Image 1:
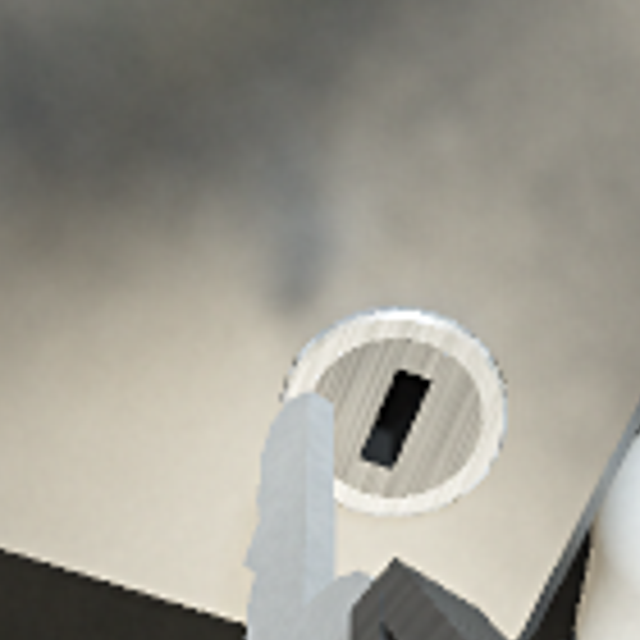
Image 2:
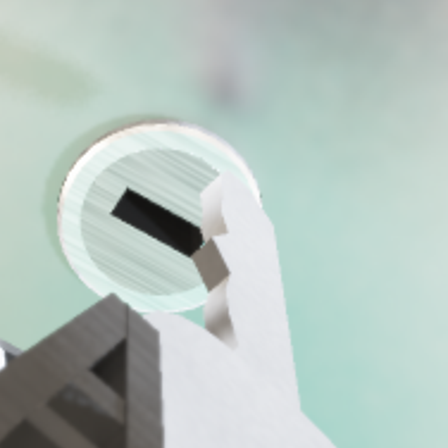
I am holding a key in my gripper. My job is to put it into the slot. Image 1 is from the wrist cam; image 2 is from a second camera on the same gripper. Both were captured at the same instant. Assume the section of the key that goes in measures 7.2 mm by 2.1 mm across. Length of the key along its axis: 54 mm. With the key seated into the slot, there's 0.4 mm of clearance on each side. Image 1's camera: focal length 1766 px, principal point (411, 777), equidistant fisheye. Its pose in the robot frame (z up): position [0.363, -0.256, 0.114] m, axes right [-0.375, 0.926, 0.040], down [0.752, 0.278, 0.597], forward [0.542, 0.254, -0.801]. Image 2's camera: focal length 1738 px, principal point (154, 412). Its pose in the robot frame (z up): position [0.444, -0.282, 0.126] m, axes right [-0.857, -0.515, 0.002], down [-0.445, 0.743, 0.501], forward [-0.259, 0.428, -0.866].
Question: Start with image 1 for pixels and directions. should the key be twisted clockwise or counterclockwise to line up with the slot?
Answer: counterclockwise

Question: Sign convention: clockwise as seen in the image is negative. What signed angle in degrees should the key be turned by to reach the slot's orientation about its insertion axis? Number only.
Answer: 14

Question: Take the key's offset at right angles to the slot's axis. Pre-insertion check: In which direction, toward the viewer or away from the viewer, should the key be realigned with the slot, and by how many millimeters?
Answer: Away from the viewer, 4.1 mm

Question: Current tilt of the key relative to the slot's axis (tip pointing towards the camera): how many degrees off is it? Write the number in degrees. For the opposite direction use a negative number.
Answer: 0

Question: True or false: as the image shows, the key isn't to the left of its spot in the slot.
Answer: False

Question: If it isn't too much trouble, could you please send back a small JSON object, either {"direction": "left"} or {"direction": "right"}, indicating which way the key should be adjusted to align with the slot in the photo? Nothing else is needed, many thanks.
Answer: {"direction": "right"}
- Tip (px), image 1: (292, 418)
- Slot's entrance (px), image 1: (395, 419)
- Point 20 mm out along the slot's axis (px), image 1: (405, 550)
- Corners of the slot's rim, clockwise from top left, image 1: (397, 367), (432, 380), (392, 469), (358, 458)
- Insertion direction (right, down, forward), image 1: [-0.04, -0.60, 0.80]
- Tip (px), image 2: (228, 187)
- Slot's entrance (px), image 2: (160, 223)
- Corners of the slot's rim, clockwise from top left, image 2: (127, 186), (209, 232), (192, 259), (109, 214)
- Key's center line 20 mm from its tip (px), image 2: (240, 304)
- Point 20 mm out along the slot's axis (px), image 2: (161, 335)
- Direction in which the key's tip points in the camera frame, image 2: [0.00, -0.50, 0.87]
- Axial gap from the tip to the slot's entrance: 8.3 mm
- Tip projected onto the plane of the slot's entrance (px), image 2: (224, 147)
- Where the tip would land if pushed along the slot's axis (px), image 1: (294, 371)

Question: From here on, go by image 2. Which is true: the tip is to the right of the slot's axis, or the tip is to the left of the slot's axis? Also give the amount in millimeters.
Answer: Right, 5.6 mm

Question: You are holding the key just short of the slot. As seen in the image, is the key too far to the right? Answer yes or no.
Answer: Yes
